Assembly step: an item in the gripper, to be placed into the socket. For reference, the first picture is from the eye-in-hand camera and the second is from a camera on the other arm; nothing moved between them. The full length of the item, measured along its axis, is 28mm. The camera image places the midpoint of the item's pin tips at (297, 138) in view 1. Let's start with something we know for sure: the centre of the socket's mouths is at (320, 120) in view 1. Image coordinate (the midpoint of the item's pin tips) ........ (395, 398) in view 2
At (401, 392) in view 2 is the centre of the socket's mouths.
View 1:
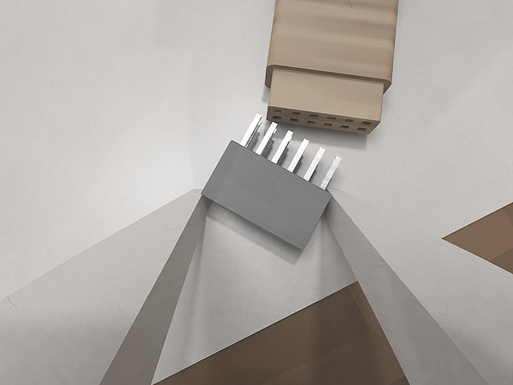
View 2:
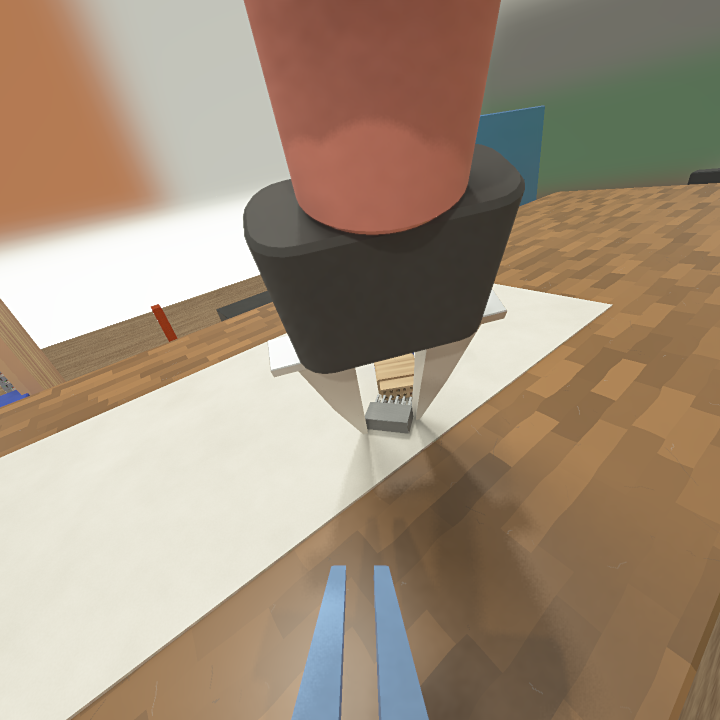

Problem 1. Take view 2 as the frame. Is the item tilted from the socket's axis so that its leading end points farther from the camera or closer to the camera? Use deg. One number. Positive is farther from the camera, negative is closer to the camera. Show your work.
Leading end at (395, 398)
20 mm back along its center line: (388, 417)
If it were straight, that would be at (398, 416)
The difference has a component of 1.1 px farther from the camera
At about 1.07 px/mm, that's 1.1 / 1.07 = 1.0 mm
Its rear end leans asin(1.0 / 20) = 3° that way, so its leading end points closer to the camera
Answer: -3

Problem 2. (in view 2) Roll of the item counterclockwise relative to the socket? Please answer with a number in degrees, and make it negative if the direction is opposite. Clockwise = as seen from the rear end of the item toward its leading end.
1

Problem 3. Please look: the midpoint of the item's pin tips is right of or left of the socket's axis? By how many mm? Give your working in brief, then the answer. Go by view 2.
Leading end at (395, 398), socket at (401, 392)
Gap along the axis ≈ 6.4 mm
Pushed straight in, it lands at (393, 393)
Its miss has a component of 7.7 px left
Scale that way ≈ 1.29 px/mm
Offset = 7.7 / 1.29 = 6.0 mm
Answer: left, 6.0 mm

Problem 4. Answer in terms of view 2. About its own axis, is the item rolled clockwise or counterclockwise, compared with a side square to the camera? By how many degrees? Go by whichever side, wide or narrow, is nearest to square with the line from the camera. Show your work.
Across its leading end, its midline runs from (378, 397) to (412, 400)
Square to the camera, that would run from (378, 393) to (411, 404)
So it's rolled about 21° counterclockwise
Answer: counterclockwise, 21 degrees
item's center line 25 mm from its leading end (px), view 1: (256, 214)
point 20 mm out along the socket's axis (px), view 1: (313, 187)
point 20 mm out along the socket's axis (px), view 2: (405, 409)
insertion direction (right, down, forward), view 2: [-0.04, -0.51, 0.86]
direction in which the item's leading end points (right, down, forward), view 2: [0.30, -0.60, 0.74]
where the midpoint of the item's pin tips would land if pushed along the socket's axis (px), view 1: (300, 117)
